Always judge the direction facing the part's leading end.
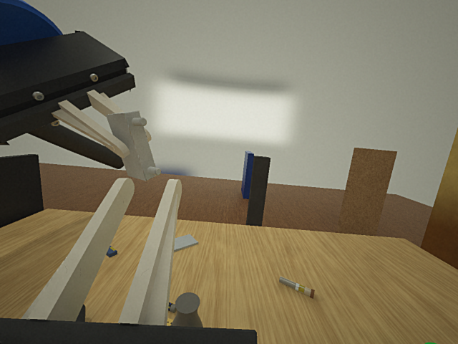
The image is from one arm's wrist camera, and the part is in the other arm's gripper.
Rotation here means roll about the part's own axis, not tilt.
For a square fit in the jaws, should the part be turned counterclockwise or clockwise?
Counterclockwise
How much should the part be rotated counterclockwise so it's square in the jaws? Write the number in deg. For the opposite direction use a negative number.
15.0
